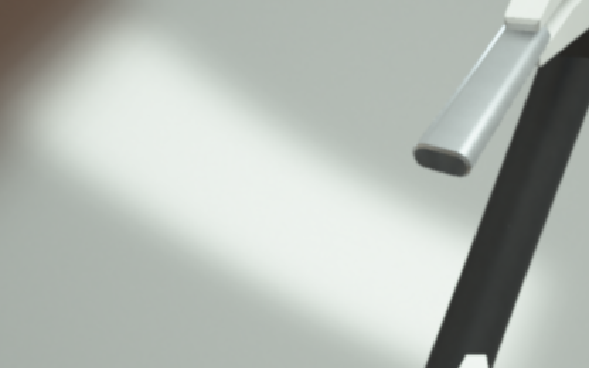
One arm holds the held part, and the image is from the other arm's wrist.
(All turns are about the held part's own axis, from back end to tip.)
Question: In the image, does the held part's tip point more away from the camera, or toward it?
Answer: Toward
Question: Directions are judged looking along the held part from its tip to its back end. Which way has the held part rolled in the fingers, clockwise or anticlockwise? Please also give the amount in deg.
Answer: 6° clockwise
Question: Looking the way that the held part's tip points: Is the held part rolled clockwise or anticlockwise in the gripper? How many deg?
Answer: 6° anticlockwise
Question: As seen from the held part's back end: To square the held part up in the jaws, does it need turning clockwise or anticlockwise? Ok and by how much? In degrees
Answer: 6° clockwise
